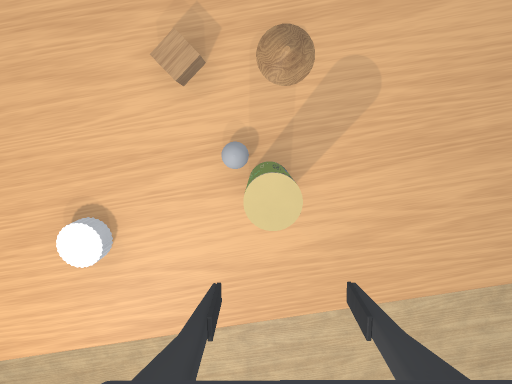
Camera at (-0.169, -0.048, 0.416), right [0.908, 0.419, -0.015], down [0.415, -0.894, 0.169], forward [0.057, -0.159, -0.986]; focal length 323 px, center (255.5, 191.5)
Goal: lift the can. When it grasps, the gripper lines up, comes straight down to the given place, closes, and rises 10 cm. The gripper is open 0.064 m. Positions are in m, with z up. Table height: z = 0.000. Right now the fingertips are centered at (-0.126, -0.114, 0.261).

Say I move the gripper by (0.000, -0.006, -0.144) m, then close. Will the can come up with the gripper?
No.

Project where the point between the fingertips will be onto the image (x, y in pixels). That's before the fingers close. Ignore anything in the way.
(271, 225)

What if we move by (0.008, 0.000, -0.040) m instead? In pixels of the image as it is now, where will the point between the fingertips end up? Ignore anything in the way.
(290, 267)

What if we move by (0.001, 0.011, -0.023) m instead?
(291, 256)

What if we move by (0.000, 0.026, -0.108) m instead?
(288, 203)

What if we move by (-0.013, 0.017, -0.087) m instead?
(269, 212)

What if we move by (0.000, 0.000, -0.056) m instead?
(278, 253)

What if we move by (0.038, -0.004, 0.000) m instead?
(345, 327)

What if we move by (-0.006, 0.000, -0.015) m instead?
(272, 274)

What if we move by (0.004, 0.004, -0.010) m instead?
(292, 279)
